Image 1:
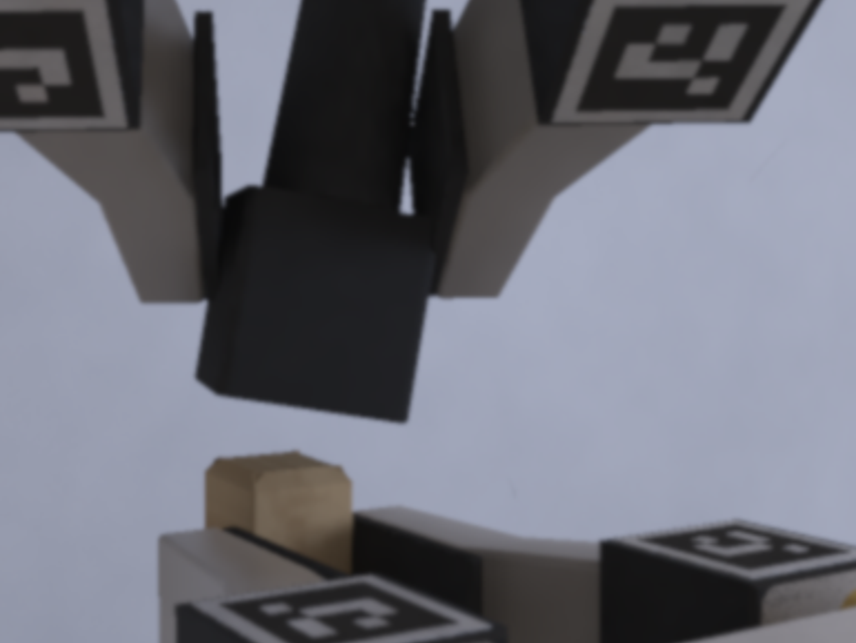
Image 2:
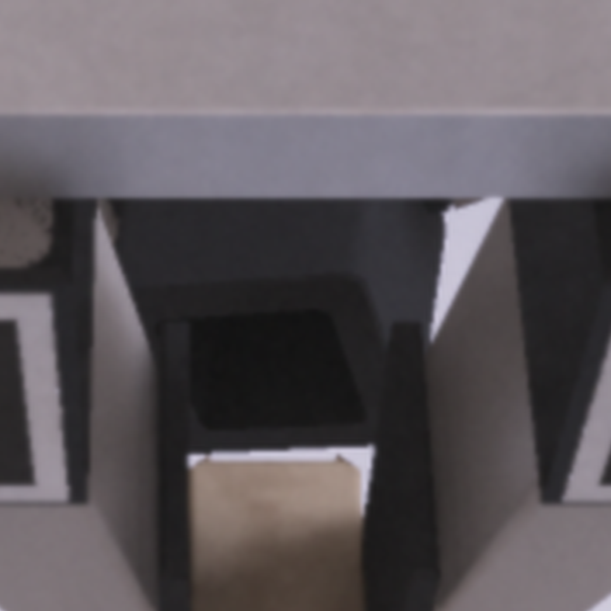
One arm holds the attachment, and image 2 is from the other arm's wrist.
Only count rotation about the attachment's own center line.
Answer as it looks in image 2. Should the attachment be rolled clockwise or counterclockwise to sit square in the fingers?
counterclockwise
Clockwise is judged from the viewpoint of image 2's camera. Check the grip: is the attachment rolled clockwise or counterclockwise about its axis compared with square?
clockwise
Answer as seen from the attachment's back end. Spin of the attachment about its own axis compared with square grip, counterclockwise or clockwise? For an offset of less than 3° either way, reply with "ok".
counterclockwise
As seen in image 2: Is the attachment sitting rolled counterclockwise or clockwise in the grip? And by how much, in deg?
clockwise, 9°
